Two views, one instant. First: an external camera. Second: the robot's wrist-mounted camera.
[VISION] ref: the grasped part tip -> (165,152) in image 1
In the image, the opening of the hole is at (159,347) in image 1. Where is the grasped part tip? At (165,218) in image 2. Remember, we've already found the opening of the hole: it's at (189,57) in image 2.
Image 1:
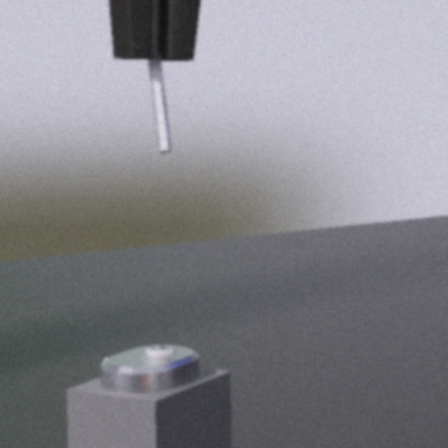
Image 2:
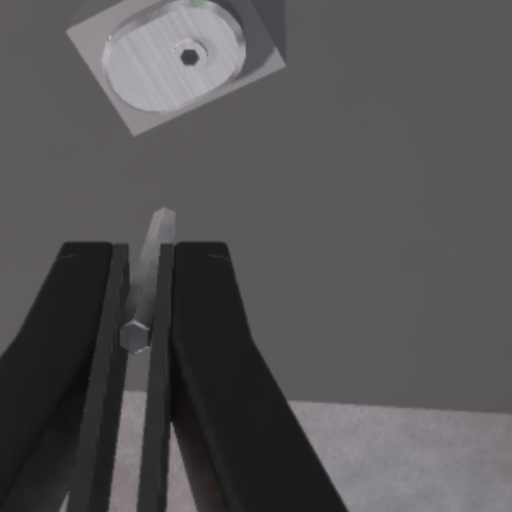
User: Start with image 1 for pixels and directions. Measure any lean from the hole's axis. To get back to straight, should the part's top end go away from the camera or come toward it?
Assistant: Toward
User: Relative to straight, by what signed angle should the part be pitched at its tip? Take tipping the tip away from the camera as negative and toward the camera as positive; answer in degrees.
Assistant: -16°
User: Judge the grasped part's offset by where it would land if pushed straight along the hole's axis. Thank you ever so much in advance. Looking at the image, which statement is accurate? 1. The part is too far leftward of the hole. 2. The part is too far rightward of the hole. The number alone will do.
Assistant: 2
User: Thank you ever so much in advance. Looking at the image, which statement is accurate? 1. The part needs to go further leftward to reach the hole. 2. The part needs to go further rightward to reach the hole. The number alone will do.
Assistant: 1
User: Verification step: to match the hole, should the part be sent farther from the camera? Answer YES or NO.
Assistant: YES
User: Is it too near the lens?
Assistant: Yes
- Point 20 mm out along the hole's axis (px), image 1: (158,274)
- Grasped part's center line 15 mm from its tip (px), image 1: (158,96)
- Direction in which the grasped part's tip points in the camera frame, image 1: [0.13, 0.98, -0.16]
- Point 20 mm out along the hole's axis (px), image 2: (179,102)
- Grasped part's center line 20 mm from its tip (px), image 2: (152,267)
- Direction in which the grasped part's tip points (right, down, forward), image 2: [0.03, -0.20, 0.98]
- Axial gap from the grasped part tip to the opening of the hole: 0.0529 m
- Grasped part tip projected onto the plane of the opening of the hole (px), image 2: (196,68)
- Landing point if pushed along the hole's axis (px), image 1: (168,348)
